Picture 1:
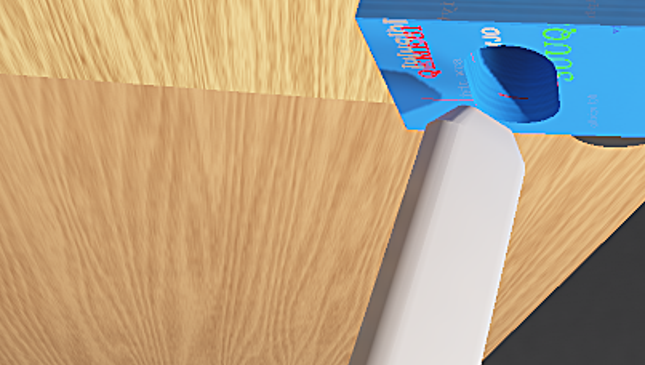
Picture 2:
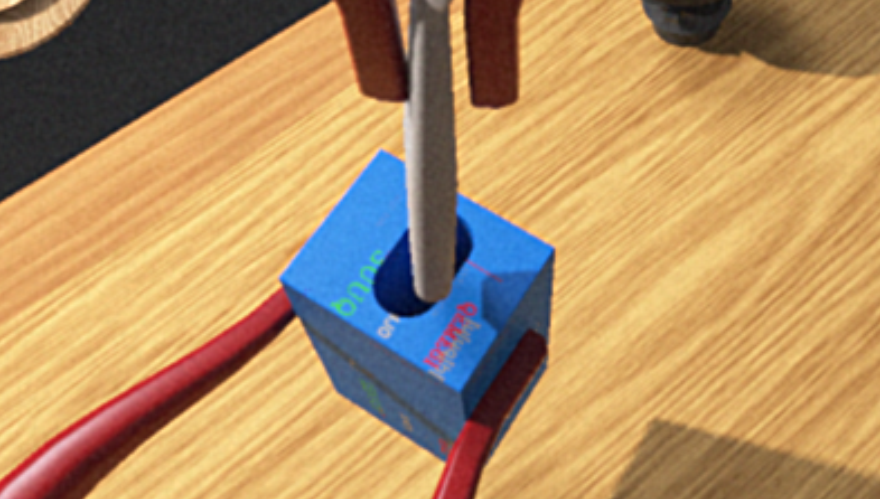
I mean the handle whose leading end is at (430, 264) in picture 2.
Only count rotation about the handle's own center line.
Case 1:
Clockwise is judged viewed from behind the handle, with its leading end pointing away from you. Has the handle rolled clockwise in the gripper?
No
